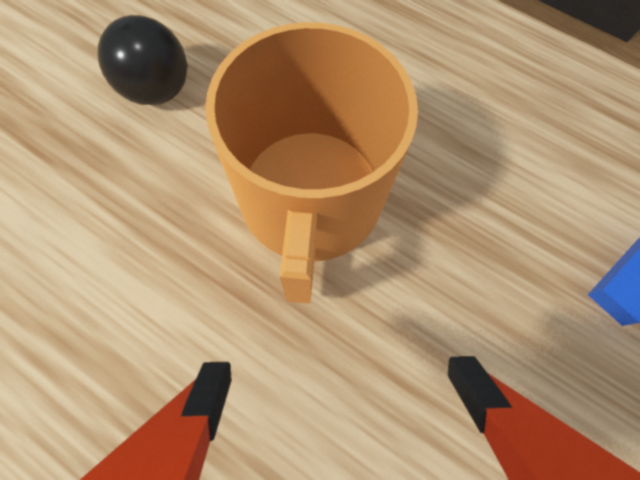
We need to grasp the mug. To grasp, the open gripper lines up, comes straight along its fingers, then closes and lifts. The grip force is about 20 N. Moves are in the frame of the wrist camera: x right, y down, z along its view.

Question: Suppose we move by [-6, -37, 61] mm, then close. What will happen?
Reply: It's held firmly, and lifts cleanly.
